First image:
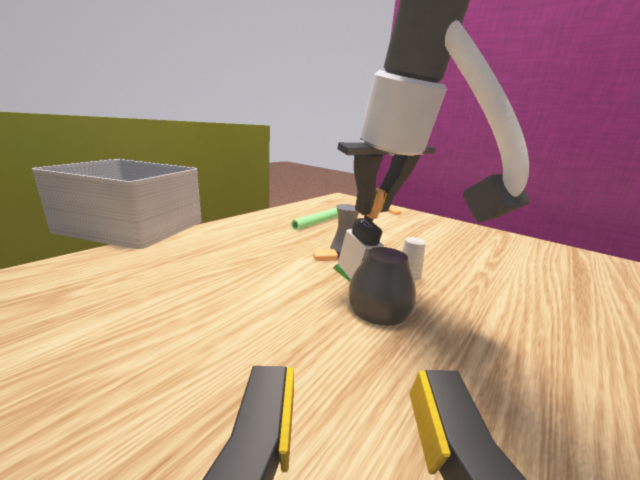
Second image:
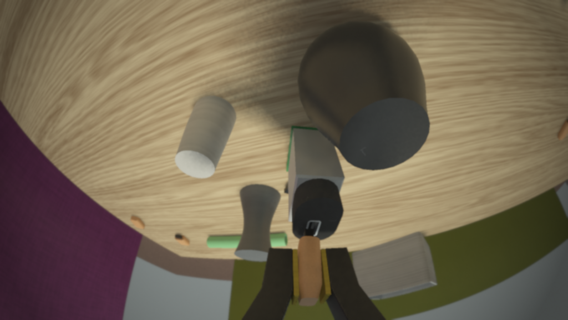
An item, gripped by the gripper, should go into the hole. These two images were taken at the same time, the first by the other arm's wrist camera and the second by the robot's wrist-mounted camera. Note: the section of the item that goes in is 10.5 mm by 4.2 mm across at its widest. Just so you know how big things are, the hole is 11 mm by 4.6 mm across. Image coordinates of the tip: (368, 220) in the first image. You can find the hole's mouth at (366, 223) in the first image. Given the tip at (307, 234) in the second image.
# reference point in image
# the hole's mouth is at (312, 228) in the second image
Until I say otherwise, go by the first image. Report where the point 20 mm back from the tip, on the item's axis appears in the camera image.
(374, 202)
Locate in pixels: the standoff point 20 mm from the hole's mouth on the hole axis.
(371, 205)
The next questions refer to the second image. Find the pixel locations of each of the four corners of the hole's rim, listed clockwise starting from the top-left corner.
(309, 221), (319, 221), (315, 235), (305, 234)
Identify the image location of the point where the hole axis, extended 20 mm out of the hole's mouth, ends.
(315, 266)
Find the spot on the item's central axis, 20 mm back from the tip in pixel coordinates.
(308, 273)
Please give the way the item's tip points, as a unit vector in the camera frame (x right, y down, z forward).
[0.06, -0.59, 0.80]
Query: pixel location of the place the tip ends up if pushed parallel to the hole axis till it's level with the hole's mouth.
(307, 230)
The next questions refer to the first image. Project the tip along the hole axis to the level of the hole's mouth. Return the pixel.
(367, 222)
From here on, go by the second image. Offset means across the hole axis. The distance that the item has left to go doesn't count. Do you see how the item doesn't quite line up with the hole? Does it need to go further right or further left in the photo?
It needs to go further right.
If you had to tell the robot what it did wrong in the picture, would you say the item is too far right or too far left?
I'd say it's too far left.
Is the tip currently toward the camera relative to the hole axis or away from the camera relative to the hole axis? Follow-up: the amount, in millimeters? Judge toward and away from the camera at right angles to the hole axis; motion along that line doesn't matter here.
1 mm away
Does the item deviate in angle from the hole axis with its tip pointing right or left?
Right
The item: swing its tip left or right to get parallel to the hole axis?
Left
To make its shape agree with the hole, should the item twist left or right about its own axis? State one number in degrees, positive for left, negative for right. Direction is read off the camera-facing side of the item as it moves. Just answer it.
-2
